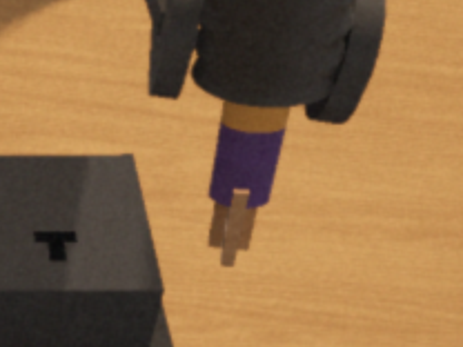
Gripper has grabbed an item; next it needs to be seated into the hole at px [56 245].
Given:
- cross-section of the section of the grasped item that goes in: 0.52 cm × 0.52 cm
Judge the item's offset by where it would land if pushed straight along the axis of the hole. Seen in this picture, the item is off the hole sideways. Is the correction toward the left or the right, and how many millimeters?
Toward the left, 22.1 mm
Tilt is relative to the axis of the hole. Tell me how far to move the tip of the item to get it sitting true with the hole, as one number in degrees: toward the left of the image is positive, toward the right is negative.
5°
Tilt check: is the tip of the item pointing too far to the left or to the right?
right
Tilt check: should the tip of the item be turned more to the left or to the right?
left
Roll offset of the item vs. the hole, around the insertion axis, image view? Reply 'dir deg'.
cw 14
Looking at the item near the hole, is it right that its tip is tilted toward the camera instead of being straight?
No
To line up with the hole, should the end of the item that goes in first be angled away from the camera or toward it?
toward
